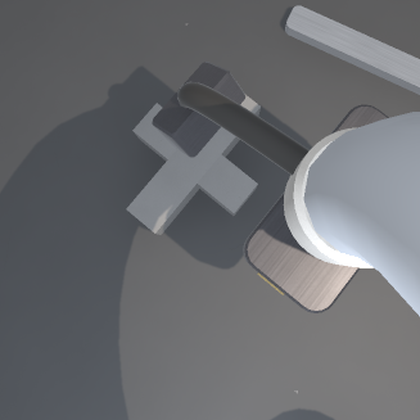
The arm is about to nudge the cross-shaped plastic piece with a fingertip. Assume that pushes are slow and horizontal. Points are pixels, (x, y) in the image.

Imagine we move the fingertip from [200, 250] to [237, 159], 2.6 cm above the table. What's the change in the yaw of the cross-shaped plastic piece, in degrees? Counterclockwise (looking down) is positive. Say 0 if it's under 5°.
35

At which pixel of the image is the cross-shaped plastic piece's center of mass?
[196, 160]

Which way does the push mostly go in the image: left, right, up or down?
up
